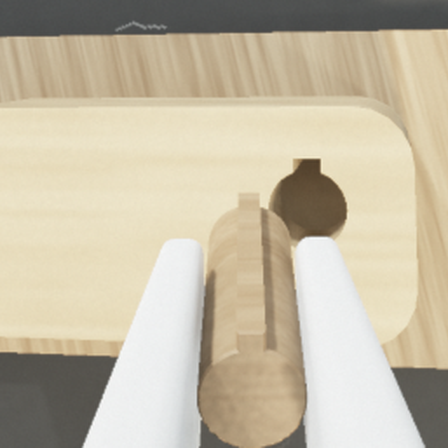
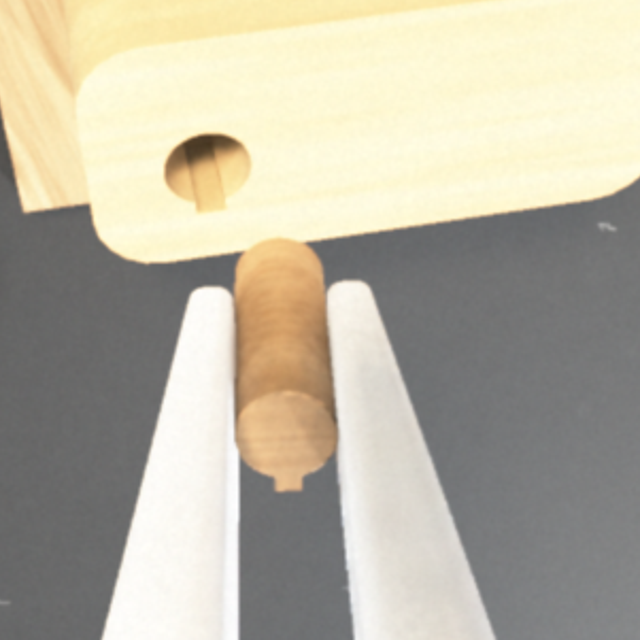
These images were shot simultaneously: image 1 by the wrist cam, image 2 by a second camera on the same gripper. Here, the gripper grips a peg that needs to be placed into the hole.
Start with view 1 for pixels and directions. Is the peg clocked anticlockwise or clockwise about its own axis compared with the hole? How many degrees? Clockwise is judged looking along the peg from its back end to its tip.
1° clockwise
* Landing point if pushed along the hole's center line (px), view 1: [271, 212]
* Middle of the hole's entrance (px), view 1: [307, 210]
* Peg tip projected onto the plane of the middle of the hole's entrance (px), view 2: [248, 160]
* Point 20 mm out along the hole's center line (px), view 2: [234, 285]
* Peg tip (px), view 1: [249, 243]
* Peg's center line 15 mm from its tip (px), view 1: [250, 312]
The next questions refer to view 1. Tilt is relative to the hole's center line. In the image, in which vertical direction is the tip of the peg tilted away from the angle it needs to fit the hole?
Up
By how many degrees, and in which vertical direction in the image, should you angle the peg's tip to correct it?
14° down
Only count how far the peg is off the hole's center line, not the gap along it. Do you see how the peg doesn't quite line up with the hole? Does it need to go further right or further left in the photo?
It needs to go further right.
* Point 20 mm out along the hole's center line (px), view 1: [292, 240]
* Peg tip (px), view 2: [278, 274]
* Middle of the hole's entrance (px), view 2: [207, 168]
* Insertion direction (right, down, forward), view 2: [-0.15, -0.68, 0.71]
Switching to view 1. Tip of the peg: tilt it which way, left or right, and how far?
8° to the right
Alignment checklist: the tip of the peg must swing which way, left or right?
right
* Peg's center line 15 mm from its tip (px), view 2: [282, 351]
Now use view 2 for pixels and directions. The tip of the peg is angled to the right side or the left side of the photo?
It is angled to the right side.
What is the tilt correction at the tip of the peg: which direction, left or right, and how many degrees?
Left, 6°
